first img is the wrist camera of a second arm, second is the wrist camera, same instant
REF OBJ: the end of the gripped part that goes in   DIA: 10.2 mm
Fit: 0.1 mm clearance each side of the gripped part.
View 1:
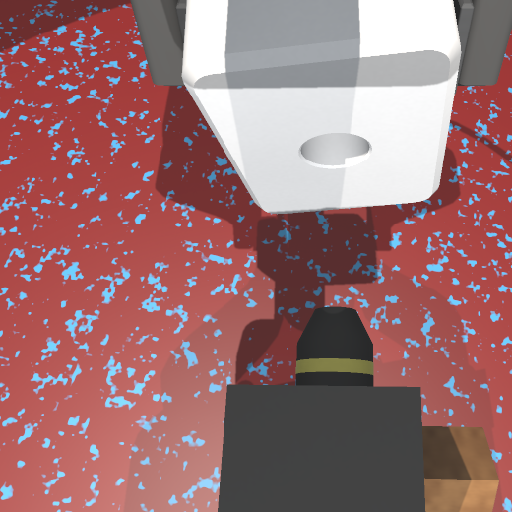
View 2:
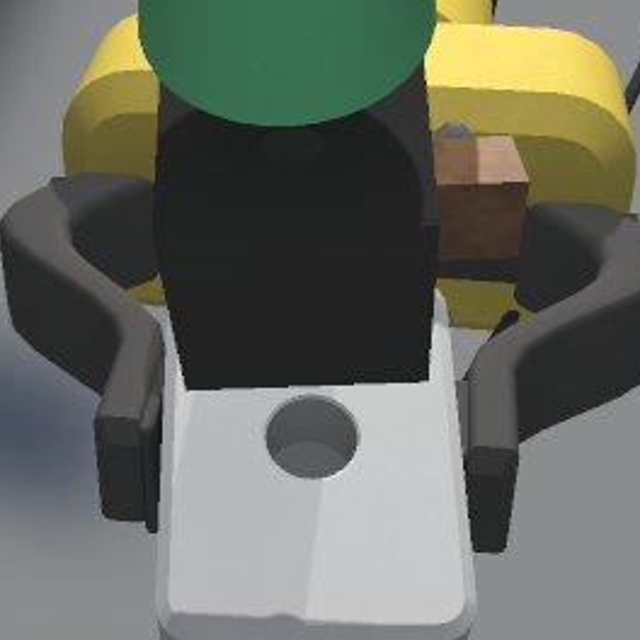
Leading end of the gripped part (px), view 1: (335, 310)
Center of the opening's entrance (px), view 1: (335, 151)
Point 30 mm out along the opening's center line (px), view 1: (346, 351)
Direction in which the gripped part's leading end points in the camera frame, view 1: [0.02, -0.94, 0.35]
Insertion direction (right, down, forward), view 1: [-0.04, -0.92, 0.38]
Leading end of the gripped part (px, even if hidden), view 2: (307, 323)
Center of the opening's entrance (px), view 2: (311, 436)
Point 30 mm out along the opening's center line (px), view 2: (321, 284)
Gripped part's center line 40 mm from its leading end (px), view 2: (288, 41)
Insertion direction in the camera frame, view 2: [-0.01, 0.58, 0.81]
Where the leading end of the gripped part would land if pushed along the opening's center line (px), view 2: (300, 442)
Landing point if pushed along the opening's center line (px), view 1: (327, 154)
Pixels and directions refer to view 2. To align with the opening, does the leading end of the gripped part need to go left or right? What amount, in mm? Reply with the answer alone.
Right, 1.2 mm
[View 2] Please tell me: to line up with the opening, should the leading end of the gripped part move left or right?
Right
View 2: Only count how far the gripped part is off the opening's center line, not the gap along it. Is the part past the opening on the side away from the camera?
No
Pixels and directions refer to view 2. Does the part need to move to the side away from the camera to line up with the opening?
Yes
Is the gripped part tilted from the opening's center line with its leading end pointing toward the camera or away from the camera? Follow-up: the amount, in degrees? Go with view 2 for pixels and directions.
Away, 2°
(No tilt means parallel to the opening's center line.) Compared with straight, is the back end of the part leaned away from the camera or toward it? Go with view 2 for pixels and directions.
Toward the camera
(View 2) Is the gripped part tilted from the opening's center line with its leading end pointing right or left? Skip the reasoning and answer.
Right
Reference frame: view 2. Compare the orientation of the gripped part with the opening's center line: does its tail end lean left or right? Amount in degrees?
Left, 4°
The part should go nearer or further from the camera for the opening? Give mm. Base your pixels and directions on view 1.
Nearer, 0.8 mm.
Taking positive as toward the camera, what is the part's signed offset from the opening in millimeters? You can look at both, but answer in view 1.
-0.8 mm
